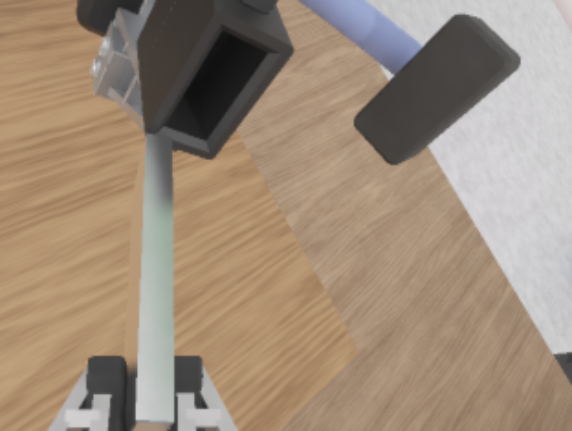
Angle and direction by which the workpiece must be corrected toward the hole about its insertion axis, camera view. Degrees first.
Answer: 15.0° clockwise
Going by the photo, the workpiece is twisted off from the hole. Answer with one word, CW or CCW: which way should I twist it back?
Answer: CW
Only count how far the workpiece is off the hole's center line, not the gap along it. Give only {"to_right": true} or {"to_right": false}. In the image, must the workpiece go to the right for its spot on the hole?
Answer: {"to_right": true}
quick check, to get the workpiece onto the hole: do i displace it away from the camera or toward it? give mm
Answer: toward the camera, 17 mm
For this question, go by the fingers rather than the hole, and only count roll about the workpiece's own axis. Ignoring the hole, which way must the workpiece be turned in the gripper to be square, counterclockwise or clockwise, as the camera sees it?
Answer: It must be turned counterclockwise in the gripper.
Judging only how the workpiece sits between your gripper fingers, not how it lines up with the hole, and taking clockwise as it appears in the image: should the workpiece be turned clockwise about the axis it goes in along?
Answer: No
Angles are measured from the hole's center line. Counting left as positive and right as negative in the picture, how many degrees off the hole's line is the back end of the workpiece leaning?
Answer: 5.1°
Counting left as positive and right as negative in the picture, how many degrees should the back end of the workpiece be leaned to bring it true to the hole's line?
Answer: -5.1°
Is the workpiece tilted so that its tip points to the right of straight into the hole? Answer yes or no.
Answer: yes
